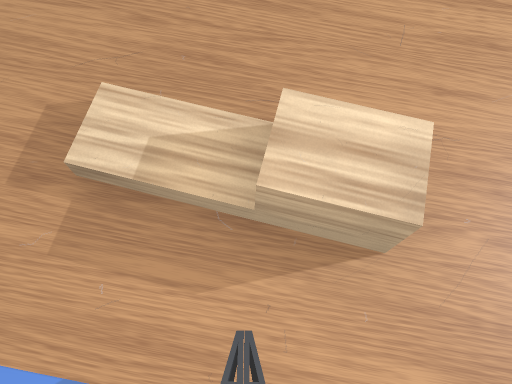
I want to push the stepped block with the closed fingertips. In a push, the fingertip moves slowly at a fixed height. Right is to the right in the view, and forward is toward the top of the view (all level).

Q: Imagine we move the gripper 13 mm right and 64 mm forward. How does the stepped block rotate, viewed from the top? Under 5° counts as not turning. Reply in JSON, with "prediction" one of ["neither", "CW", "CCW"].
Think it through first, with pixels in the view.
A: The push goes from (244, 338) to (278, 170).
In the view, it goes mostly up.
The center of mass is at (280, 166). Projected to the push's height, it's at (283, 152).
The push's line passes through the center of mass.
Pushing up, through the center of mass, slides it with almost no turn.
Answer: {"prediction": "neither"}
